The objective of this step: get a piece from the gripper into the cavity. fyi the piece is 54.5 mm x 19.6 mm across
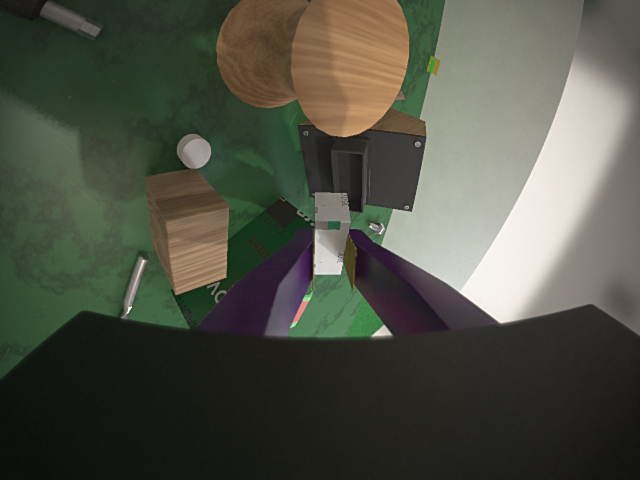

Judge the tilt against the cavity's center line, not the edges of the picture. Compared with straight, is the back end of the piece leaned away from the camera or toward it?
Toward the camera
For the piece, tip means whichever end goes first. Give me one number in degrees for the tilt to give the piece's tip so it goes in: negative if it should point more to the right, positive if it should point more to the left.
-16°
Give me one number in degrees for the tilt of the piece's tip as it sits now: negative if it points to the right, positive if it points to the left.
+16°
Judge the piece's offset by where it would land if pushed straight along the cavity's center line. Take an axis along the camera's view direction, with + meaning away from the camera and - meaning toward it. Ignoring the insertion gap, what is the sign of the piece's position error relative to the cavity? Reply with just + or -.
+
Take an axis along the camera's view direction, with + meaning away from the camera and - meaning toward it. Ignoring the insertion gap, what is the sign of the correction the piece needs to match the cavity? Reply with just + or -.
-
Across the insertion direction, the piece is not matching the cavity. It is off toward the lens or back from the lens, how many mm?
Back from the lens, 11.0 mm.
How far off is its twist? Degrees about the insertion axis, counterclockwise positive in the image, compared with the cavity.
-8
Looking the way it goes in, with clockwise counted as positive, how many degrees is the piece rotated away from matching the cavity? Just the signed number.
+8
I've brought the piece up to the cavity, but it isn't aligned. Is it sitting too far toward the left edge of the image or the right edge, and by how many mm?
The left edge, 4.7 mm
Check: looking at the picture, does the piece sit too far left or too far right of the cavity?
Too far left
